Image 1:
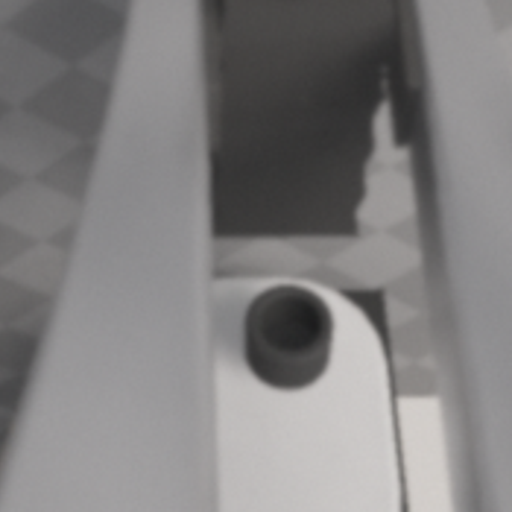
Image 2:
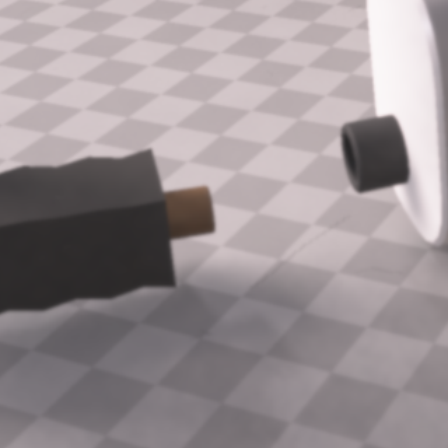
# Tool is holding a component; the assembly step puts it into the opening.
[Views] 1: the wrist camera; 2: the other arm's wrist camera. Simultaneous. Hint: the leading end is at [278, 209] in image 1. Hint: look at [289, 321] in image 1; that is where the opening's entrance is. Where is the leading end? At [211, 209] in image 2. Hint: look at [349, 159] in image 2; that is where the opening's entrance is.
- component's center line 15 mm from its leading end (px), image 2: [97, 227]
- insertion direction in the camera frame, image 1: [0.03, 0.64, 0.77]
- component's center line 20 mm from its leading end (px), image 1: [288, 105]
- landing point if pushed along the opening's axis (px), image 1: [272, 305]
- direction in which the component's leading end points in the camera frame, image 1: [0.01, 0.59, 0.81]

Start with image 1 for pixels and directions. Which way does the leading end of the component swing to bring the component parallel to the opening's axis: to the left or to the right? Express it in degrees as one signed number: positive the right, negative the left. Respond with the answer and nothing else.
+1

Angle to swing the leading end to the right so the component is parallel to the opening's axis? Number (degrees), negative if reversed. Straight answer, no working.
+1

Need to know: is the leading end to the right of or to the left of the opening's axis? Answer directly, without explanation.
left

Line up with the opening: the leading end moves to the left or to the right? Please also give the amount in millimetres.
2 mm right
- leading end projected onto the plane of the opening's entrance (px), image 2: [354, 178]
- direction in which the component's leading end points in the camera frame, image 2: [0.93, -0.15, 0.33]
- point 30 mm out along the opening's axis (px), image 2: [135, 204]
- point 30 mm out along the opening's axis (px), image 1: [301, 174]
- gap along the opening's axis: 20 mm

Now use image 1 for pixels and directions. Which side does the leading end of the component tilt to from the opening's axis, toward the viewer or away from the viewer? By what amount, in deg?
3° away

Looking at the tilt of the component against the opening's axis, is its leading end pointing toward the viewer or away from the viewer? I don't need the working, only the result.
away

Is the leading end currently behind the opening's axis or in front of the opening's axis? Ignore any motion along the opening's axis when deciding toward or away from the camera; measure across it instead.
behind

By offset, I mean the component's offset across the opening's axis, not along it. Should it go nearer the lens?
Yes
